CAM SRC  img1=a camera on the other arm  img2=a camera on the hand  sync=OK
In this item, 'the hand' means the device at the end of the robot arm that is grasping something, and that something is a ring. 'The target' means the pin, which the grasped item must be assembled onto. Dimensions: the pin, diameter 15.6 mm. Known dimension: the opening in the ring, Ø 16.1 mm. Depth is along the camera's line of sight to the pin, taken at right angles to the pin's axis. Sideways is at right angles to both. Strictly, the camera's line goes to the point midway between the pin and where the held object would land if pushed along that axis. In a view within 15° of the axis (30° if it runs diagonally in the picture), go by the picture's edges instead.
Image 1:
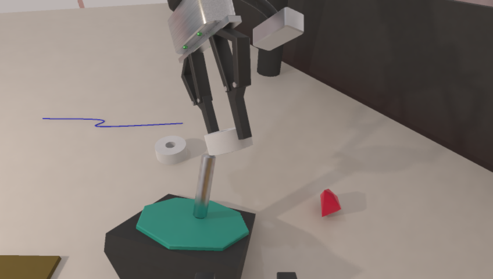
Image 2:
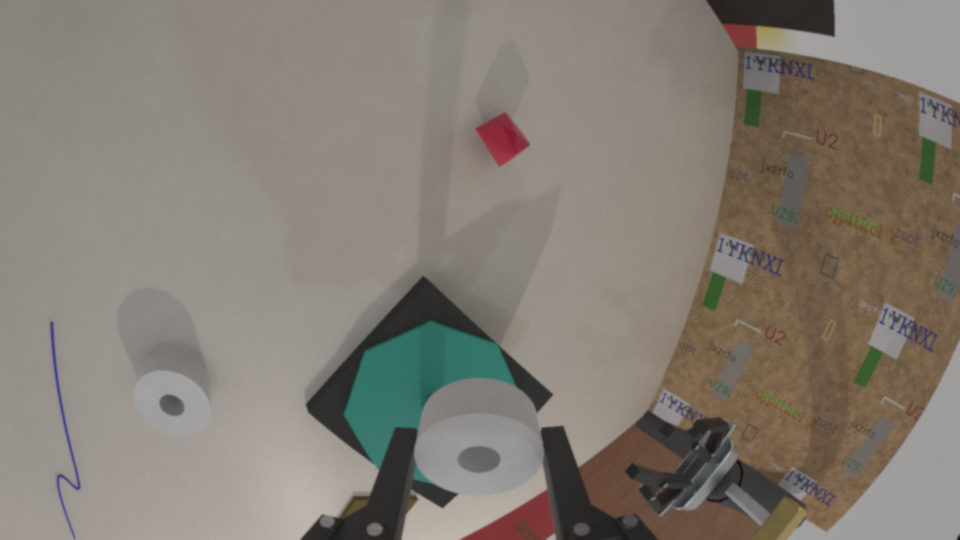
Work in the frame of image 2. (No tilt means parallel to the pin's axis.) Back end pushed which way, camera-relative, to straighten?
Toward the camera.

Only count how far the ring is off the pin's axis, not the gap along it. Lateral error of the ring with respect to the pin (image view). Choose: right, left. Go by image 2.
Right

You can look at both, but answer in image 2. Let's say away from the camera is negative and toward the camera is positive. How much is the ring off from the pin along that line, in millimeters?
+14 mm

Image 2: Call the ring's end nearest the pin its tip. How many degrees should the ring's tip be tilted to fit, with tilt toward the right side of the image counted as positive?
-19°
